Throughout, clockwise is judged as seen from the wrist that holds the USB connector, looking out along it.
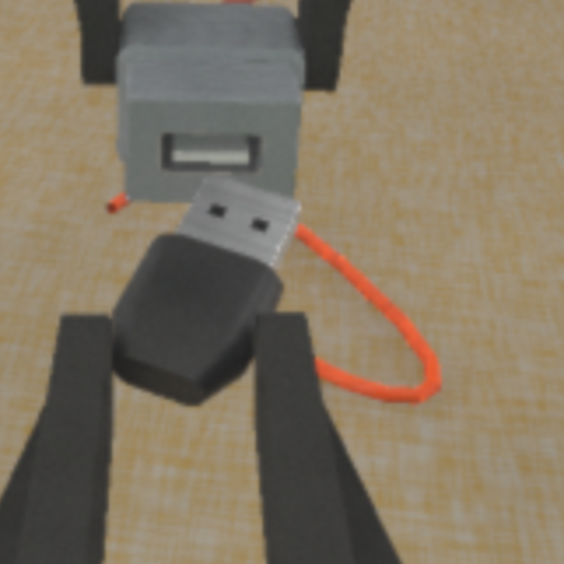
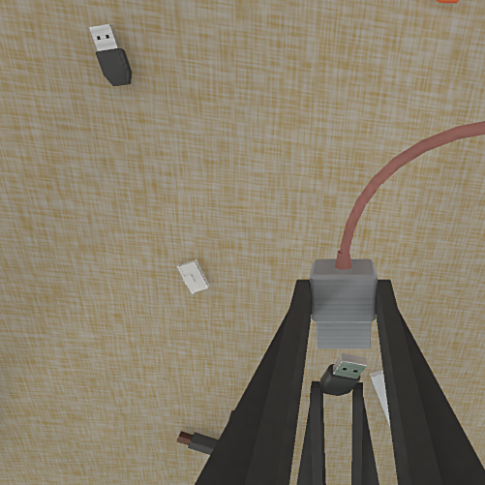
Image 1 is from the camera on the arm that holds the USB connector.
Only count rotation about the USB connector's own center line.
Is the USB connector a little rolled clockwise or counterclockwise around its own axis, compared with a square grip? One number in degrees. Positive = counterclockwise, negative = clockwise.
-3

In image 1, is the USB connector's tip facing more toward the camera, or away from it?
Away
